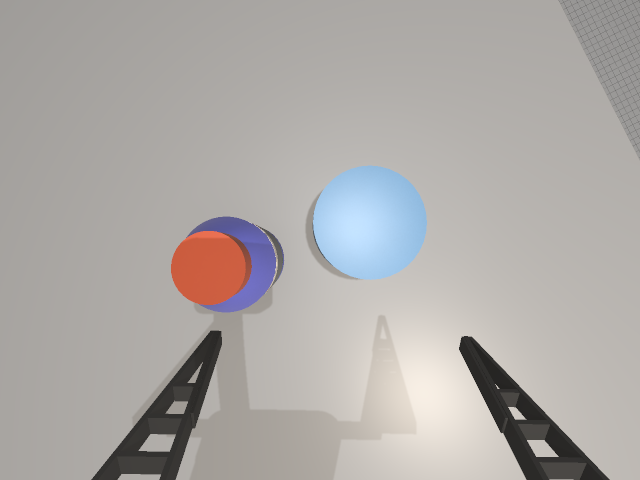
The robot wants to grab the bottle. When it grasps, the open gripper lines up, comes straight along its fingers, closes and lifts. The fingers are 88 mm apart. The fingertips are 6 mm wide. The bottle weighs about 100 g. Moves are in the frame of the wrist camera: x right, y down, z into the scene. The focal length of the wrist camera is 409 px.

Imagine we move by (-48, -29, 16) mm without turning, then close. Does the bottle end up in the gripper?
Yes
